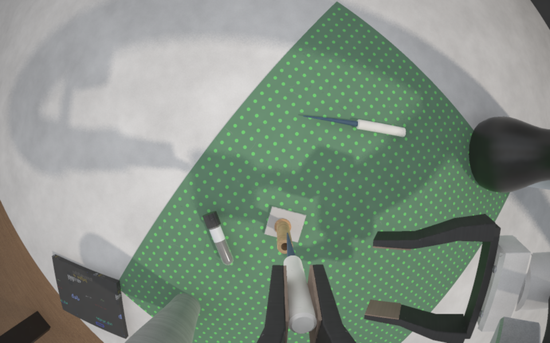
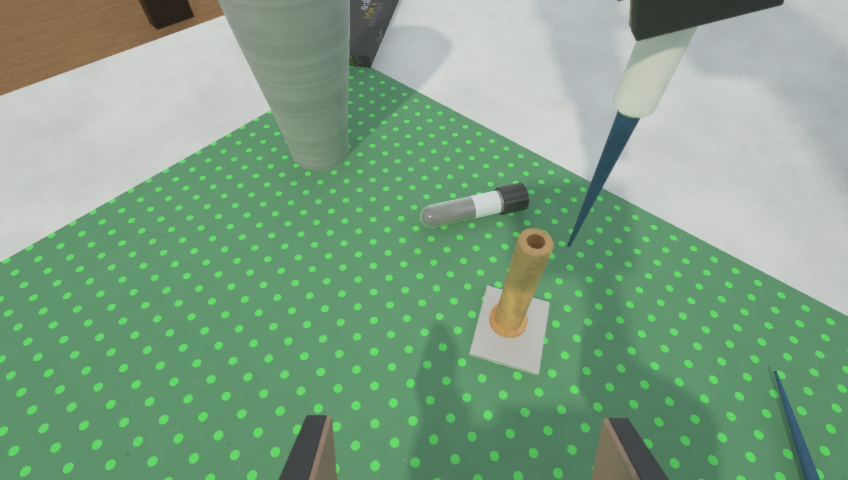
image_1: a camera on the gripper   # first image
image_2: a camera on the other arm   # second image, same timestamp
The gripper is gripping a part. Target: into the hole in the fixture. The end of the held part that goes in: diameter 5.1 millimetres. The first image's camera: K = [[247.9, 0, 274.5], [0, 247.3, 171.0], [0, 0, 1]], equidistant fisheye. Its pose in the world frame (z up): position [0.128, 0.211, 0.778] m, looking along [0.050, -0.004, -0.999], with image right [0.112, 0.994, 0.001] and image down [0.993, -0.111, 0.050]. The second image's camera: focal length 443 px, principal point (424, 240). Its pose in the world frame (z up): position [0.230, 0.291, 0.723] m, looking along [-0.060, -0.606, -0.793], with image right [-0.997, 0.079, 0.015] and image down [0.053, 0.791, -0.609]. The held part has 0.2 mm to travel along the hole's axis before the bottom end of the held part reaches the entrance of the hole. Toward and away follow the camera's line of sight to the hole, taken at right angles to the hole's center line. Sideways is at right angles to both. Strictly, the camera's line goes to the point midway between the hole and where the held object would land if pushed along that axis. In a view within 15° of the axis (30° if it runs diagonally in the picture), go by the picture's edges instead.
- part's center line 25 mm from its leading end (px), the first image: (289, 245)
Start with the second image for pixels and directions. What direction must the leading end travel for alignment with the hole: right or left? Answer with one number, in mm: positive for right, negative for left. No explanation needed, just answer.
-9
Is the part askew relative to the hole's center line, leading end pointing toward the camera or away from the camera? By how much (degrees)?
0°
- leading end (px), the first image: (287, 233)
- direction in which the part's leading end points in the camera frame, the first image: [0.00, -0.05, 1.00]
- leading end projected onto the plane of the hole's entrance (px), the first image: (287, 233)
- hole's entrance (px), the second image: (535, 241)
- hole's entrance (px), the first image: (285, 246)
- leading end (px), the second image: (568, 245)
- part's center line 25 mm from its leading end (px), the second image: (595, 188)
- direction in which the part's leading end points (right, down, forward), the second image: [-0.02, 0.61, 0.79]
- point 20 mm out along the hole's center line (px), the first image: (286, 257)
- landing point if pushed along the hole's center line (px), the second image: (568, 246)
